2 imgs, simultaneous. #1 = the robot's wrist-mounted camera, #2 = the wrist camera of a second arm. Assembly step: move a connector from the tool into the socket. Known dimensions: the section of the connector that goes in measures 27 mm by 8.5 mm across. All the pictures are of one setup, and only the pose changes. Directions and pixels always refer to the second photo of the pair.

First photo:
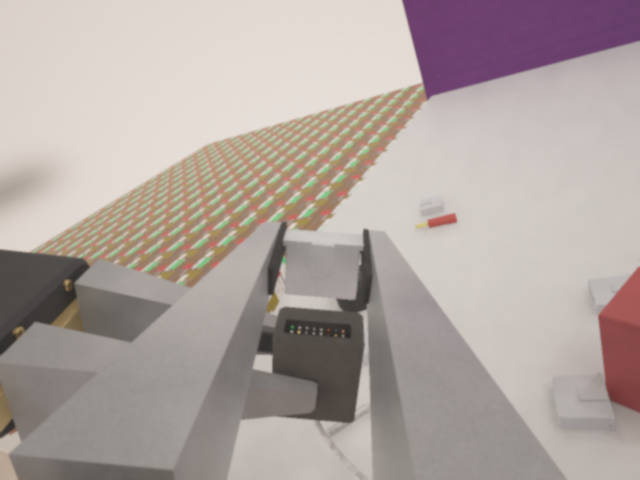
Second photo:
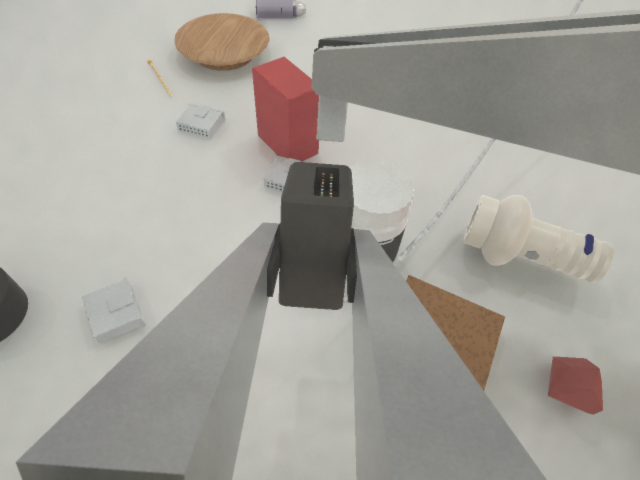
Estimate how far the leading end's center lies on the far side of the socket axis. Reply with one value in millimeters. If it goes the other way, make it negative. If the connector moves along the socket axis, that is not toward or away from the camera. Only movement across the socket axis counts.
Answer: 0.0
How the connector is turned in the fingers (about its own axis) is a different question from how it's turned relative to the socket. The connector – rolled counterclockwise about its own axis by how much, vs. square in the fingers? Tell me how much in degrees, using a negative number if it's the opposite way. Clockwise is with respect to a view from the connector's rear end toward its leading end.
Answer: 0
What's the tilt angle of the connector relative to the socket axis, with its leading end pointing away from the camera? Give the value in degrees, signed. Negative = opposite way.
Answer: +1

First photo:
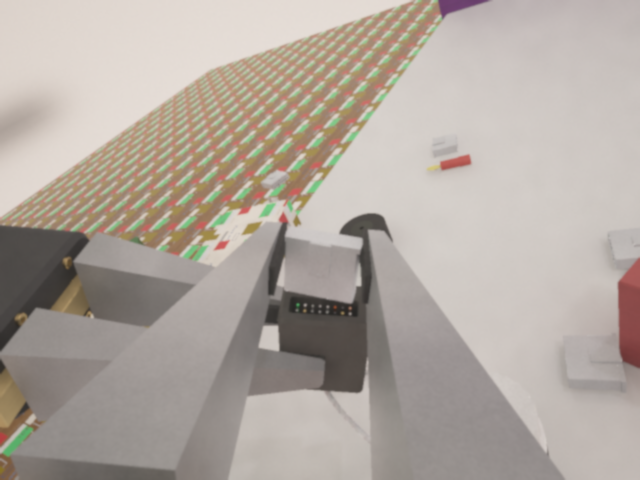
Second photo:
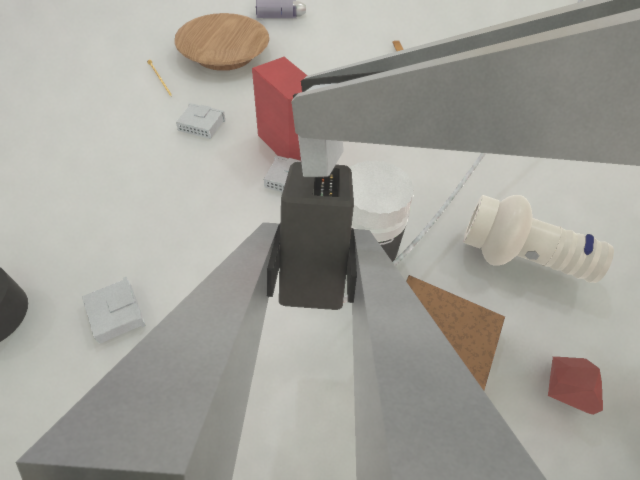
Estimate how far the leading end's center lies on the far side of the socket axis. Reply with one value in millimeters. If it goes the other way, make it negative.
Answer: -1.9
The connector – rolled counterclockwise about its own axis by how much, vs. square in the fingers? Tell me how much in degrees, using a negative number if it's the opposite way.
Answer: -11
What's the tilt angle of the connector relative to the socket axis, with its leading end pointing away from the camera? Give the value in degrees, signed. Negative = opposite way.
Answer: -2

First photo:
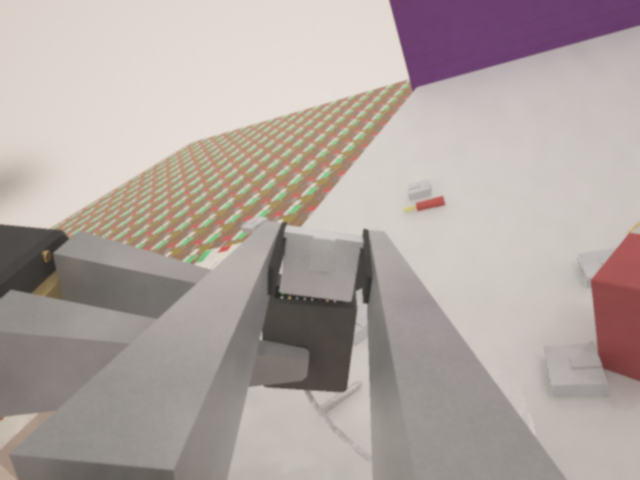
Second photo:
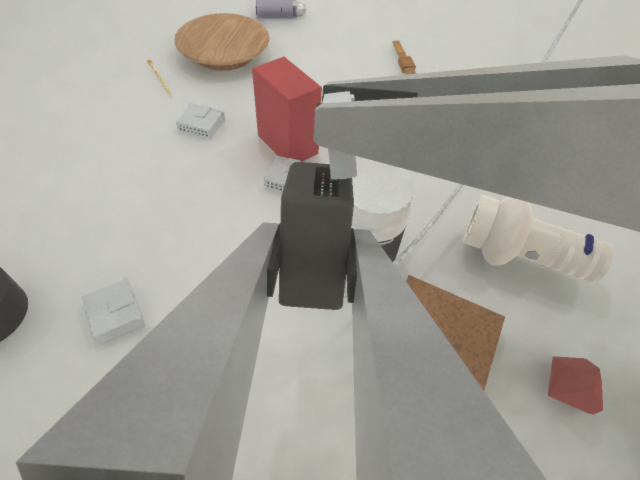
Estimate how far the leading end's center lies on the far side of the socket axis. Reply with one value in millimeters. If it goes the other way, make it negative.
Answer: +2.7
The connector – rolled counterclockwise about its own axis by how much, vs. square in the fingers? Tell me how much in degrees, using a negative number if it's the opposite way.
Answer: +2
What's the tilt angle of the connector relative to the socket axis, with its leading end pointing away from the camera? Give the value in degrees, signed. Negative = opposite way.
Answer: -4

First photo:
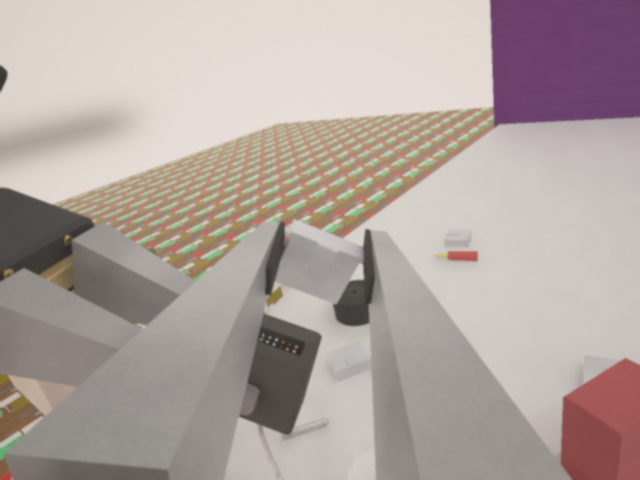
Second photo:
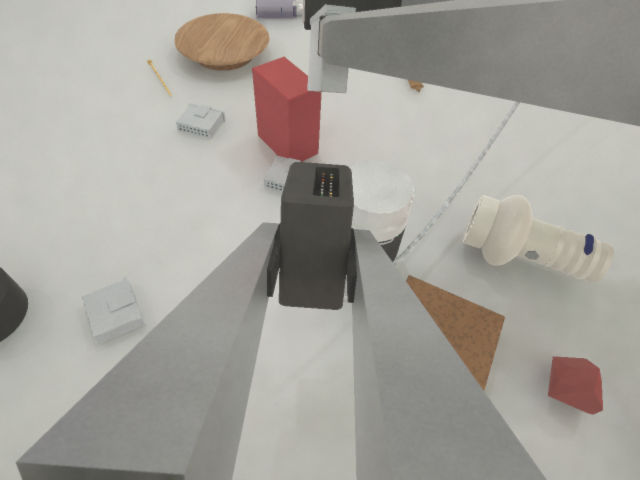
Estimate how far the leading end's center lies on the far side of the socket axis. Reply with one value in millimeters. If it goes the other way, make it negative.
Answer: +7.8
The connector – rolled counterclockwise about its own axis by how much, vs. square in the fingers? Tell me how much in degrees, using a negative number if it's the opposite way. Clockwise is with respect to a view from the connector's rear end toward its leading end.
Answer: -1
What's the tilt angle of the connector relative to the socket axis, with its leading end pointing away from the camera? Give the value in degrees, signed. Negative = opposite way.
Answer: -11

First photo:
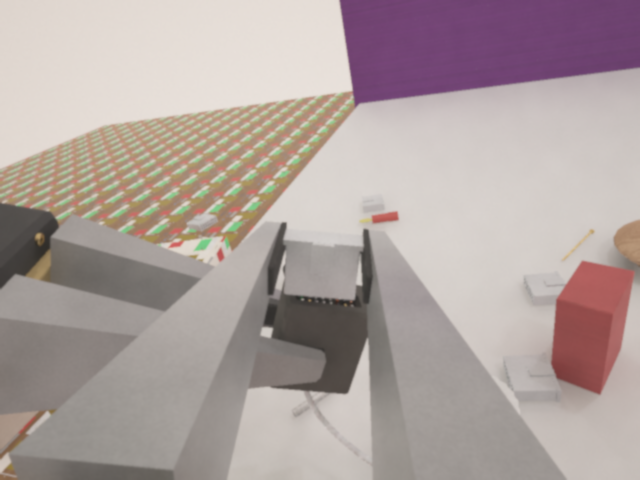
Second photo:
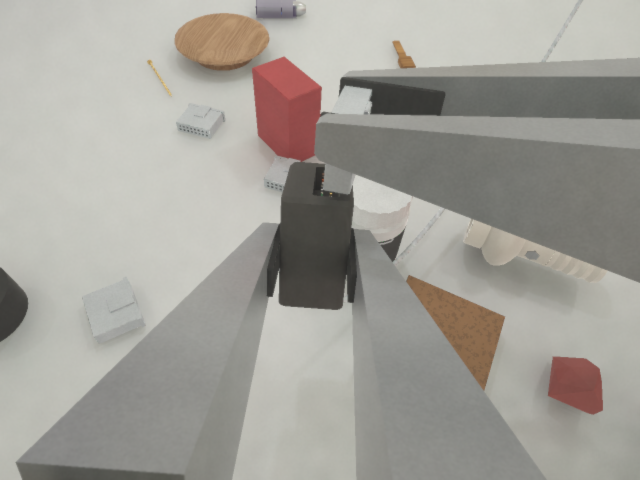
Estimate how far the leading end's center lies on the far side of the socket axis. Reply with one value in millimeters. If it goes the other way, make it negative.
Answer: -5.4
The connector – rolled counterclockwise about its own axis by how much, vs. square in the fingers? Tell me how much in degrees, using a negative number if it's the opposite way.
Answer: 0
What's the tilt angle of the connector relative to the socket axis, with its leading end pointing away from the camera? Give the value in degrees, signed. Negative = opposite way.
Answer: +9

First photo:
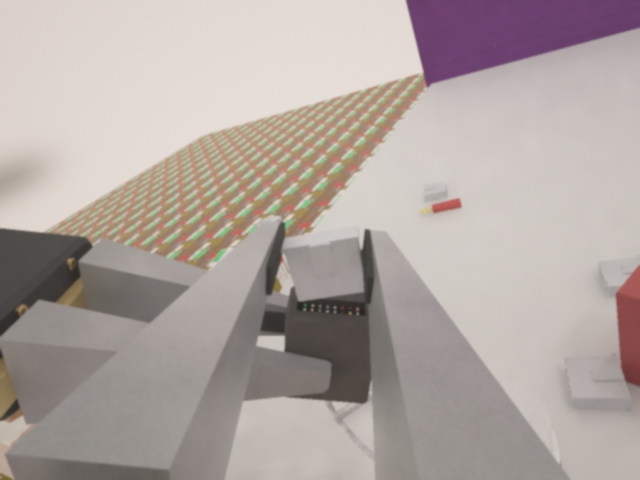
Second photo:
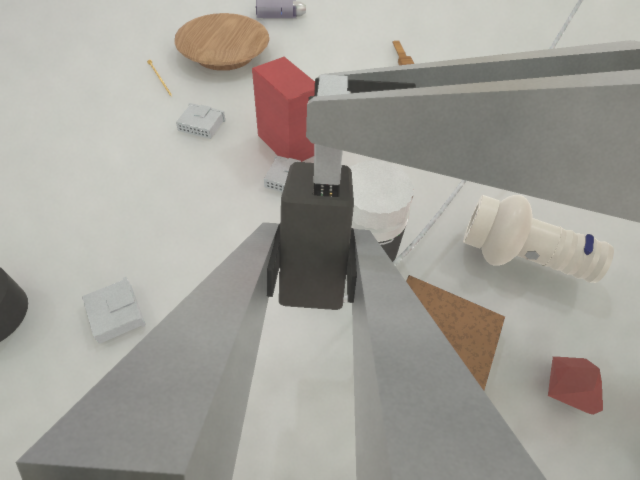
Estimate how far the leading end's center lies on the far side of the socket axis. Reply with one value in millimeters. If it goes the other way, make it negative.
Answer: 0.0
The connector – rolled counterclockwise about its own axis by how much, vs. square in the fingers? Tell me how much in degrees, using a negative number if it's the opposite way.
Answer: 0
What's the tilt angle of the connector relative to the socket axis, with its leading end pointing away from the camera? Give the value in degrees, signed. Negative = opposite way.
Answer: +16
